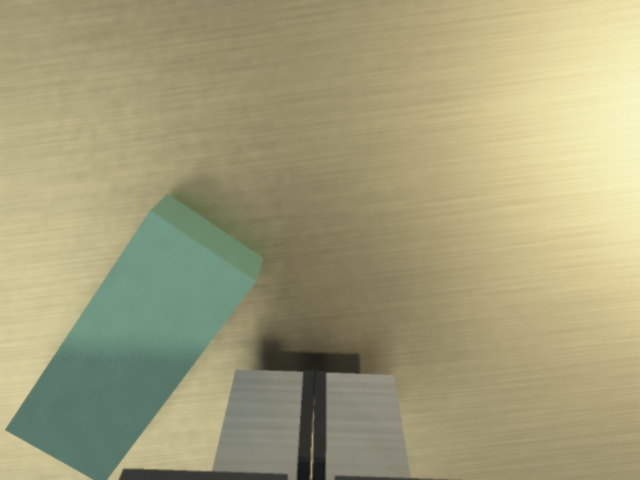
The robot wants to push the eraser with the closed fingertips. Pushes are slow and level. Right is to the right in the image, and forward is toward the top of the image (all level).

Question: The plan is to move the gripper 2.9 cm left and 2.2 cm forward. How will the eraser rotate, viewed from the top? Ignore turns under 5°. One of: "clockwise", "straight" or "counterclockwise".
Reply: counterclockwise

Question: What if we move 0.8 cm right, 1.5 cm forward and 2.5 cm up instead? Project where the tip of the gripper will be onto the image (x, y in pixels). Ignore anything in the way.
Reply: [362, 413]

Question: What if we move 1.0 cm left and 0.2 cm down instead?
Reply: [264, 398]
